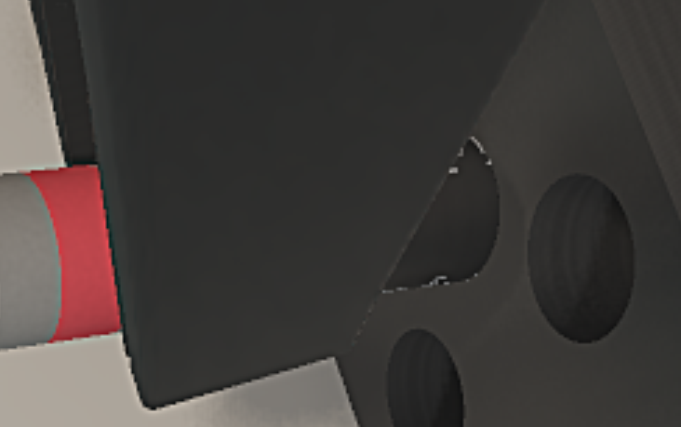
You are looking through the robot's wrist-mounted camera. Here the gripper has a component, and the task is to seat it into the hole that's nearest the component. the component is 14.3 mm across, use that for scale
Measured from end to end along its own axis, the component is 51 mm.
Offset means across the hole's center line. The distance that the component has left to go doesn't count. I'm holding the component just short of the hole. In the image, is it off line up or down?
up

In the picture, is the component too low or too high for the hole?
It's too high in the picture.

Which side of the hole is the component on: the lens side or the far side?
the far side

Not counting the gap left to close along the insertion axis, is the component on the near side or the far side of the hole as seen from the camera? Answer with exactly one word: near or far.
far
